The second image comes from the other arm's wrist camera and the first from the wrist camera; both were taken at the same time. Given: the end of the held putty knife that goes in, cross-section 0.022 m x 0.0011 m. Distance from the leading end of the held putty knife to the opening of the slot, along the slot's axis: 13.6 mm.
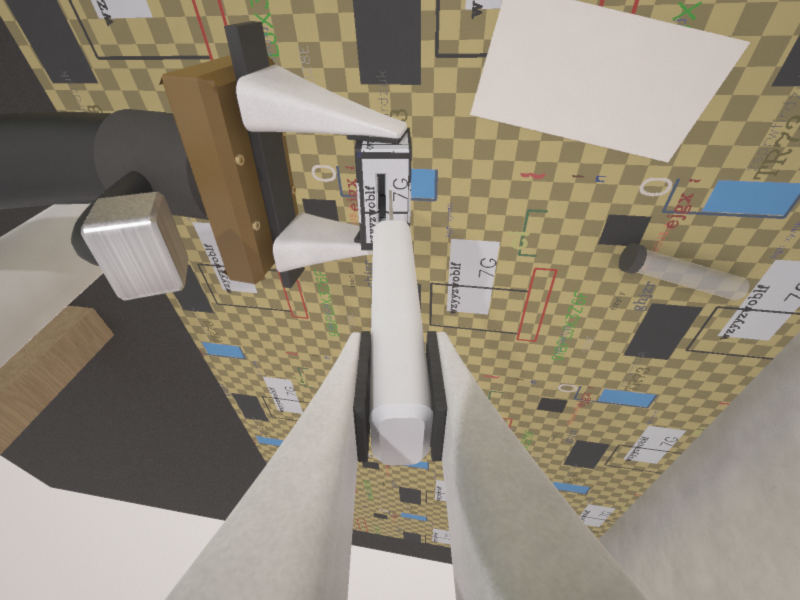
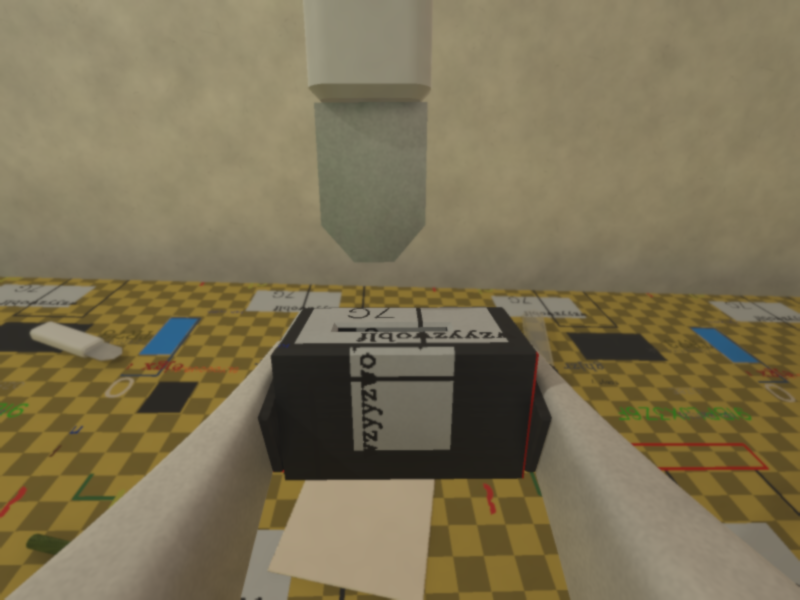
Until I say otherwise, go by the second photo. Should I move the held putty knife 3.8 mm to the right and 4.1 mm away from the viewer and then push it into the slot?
No. That move goes the wrong way. Move the held putty knife 3.8 mm to the right and 4.1 mm toward the viewer. Then push it straight in.
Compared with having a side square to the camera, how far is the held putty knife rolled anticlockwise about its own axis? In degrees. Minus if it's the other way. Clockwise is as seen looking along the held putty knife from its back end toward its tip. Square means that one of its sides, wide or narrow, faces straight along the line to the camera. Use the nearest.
-3
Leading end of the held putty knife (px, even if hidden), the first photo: [390, 206]
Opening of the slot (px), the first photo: [381, 200]
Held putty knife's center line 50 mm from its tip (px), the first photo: [393, 275]
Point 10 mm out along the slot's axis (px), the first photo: [381, 210]
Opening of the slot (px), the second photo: [392, 326]
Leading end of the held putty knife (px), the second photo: [374, 262]
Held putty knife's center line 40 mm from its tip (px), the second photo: [369, 53]
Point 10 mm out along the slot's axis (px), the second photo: [392, 283]
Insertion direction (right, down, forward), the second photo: [0.00, 0.95, 0.31]
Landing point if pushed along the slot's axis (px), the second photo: [375, 320]
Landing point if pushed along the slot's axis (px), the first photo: [390, 192]
